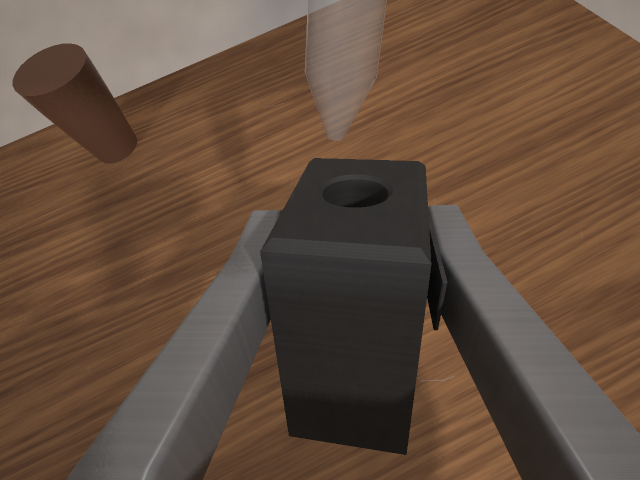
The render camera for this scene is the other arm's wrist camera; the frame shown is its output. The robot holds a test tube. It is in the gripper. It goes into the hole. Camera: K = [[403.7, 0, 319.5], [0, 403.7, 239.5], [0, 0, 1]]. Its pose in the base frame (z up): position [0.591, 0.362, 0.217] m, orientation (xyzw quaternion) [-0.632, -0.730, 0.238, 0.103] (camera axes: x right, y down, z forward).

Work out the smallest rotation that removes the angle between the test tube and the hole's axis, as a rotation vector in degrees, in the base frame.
[5, 3, 3]
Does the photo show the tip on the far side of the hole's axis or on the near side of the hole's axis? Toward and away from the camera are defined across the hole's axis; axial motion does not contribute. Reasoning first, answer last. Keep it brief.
Tip at (335, 137), hole at (355, 189)
Gap along the axis ≈ 11.5 mm
Pushed straight in, it lands at (336, 186)
Its miss has a component of 3.5 px to the far side
Scale that way ≈ 1.95 px/mm
Offset = 3.5 / 1.95 = 1.8 mm
Final answer: Far side
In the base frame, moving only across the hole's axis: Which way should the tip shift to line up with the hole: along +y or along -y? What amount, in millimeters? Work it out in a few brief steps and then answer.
Move right ≈ 4.3 mm, along [-0.16, 0.98, -0.09]
Move to the far side ≈ -1.8 mm, along [-0.86, -0.18, -0.47]
y: 4.3 × 0.98 + -1.8 × -0.18 = 4.5 mm
Final answer: +y, 4.5 mm
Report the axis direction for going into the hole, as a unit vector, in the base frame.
[0.48, 0.00, -0.88]
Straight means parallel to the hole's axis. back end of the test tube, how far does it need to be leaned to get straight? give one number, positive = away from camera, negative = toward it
-2°
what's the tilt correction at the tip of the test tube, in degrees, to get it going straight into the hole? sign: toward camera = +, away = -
-2°
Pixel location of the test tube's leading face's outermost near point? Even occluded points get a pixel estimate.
(334, 140)
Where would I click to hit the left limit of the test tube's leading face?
(326, 137)
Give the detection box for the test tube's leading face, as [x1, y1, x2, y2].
[326, 135, 343, 140]
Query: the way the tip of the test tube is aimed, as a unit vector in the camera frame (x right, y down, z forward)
[-0.07, 0.85, 0.52]
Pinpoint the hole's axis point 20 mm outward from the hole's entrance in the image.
(355, 98)
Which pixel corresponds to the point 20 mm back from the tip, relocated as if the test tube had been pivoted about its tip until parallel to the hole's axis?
(332, 33)
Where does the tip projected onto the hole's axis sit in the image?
(355, 140)
